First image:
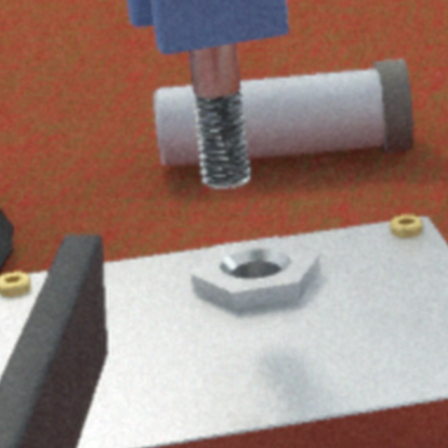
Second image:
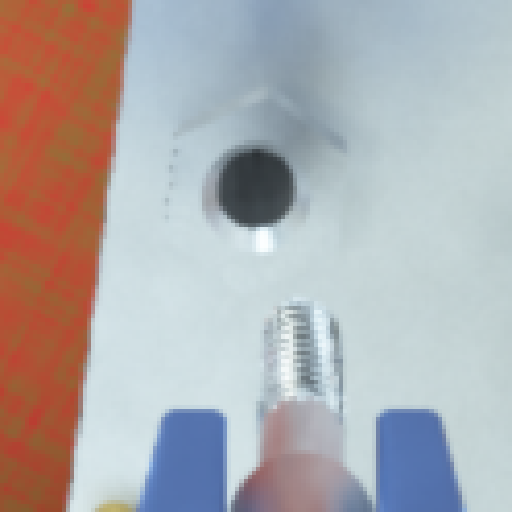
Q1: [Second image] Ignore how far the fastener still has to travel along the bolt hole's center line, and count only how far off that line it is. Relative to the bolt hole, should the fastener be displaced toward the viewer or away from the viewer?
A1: Toward the viewer
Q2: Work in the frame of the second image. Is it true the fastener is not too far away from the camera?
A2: No
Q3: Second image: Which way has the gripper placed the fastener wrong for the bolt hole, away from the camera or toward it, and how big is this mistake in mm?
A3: Away from the camera, 5 mm.
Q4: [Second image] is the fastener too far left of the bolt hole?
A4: no
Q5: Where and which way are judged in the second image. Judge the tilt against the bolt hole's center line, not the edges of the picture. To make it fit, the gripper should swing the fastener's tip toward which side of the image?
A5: Left
